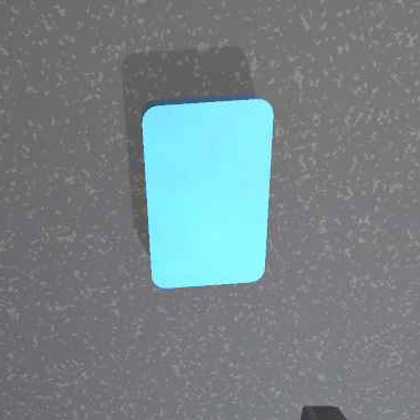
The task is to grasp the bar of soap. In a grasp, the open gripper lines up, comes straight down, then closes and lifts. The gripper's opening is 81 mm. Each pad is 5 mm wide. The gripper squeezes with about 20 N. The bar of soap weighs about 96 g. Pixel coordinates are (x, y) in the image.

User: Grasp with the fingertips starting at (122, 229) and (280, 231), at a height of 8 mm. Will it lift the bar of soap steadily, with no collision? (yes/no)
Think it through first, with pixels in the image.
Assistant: Way in: clear.
The fingers overlap it by 17 mm from their tips.
Width at the pads: 55 mm
Once gripped, the pads press on it about 5° from head-on.
Weight: about 96 g
Center of mass: (204, 194), 20 mm horizontally from the middle of where it's gripped
The pads can hold that.
Answer: yes
